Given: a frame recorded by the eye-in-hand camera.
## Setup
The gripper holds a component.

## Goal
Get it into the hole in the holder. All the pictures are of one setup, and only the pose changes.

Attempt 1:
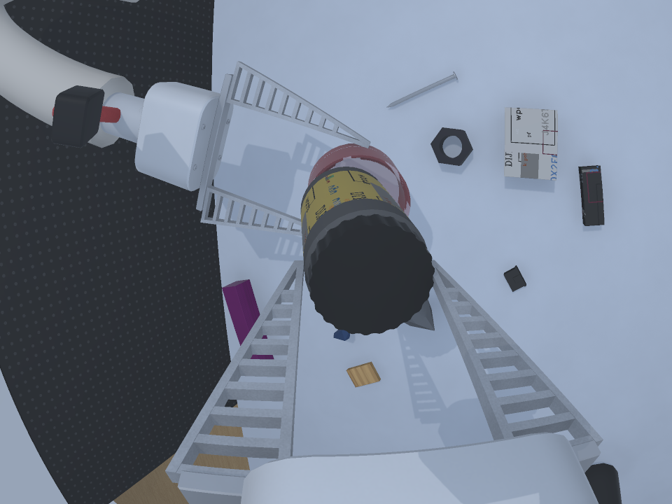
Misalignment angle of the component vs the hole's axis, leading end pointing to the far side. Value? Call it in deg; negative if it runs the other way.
2
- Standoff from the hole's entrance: 3 mm

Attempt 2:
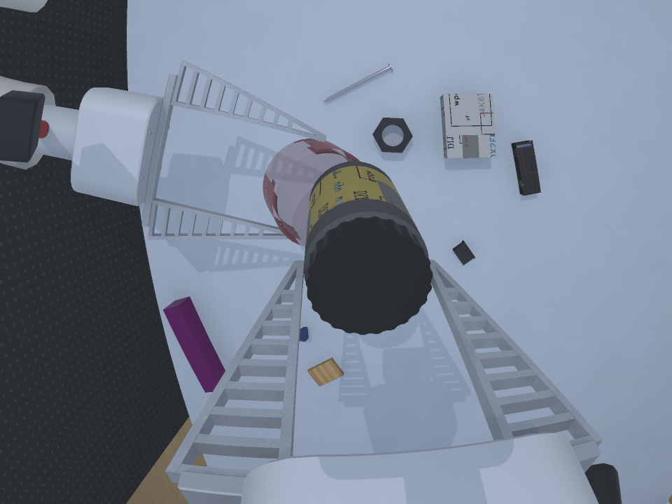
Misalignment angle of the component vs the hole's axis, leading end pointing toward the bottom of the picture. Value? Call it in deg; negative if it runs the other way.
0
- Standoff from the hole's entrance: 9 mm

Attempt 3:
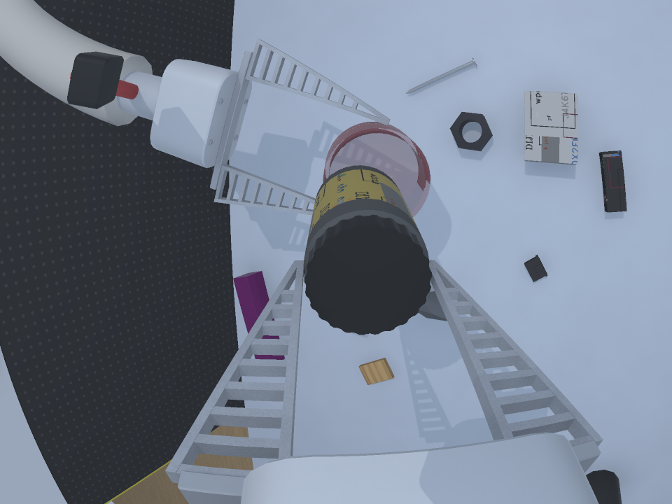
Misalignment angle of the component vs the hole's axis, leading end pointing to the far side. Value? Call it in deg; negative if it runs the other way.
0
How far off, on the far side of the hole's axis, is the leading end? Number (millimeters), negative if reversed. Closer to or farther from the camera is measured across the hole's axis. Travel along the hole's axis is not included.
15
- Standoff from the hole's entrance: 1 mm

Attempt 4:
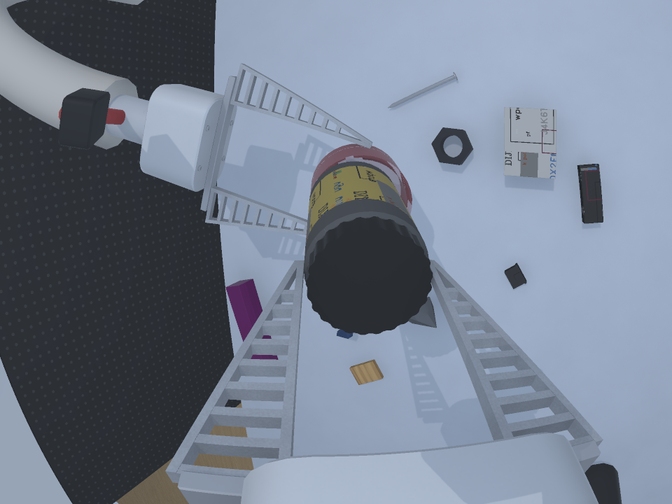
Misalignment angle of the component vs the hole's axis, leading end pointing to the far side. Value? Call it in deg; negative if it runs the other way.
0
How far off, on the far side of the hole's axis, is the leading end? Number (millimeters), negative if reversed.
-6
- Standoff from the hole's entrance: 7 mm

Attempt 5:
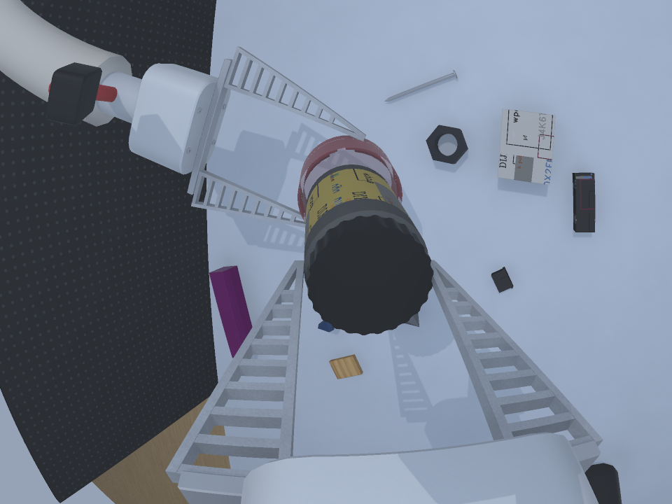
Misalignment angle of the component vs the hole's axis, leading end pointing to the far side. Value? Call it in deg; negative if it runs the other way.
3
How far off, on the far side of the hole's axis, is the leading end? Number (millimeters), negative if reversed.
4
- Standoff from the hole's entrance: 5 mm
